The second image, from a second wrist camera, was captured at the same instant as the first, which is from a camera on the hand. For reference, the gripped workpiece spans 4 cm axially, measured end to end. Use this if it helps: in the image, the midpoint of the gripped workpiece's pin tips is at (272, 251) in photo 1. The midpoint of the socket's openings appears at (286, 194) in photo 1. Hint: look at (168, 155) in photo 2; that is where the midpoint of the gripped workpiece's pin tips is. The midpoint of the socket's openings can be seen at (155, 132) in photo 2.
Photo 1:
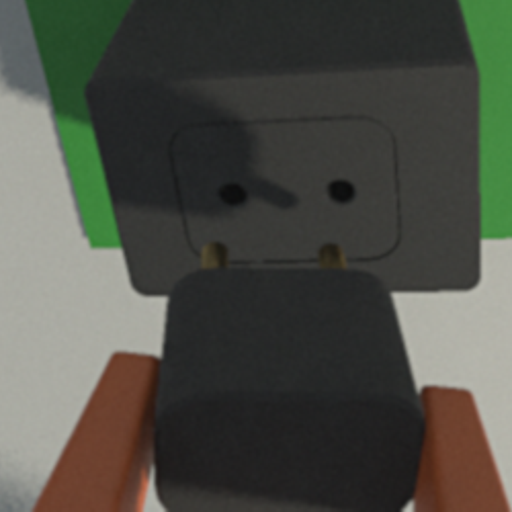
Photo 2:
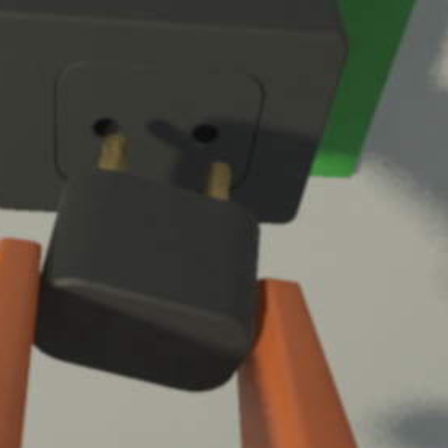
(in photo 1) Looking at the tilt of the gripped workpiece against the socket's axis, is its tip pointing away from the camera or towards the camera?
away
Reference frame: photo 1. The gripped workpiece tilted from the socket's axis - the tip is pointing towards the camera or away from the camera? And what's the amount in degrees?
away, 4°
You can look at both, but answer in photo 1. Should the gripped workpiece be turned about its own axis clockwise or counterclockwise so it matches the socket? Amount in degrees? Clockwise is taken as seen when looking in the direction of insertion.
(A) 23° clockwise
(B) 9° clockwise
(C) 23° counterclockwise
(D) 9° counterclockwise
D
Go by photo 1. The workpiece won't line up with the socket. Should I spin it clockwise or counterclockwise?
Spin it 9° counterclockwise.
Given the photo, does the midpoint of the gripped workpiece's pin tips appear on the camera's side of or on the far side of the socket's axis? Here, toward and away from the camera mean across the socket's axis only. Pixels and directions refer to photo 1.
far side
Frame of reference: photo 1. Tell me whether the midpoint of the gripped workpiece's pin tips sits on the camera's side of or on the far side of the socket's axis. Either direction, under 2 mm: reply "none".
far side
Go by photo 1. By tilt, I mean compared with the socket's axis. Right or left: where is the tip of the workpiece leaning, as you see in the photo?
left
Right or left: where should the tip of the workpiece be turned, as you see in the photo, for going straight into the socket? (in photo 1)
right
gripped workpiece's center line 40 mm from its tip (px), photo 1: (289, 464)
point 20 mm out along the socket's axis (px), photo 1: (277, 277)
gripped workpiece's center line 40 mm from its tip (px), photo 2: (136, 341)
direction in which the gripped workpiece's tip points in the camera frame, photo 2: [0.14, -0.76, 0.63]
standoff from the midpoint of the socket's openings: 10.2 mm
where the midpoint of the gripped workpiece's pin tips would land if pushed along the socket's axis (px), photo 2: (167, 118)
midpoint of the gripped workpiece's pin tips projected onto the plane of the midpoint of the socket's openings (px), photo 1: (277, 211)
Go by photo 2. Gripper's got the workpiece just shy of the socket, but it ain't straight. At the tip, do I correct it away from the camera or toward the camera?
Away
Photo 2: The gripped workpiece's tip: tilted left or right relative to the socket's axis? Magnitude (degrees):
right, 8°
